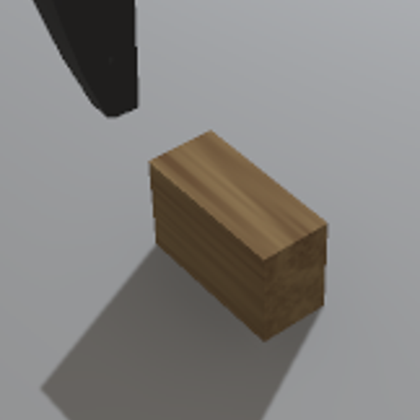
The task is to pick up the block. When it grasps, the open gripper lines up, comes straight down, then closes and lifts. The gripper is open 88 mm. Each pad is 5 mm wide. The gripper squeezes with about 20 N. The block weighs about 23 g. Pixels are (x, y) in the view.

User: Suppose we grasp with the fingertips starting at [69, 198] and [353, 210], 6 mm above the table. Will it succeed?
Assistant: No
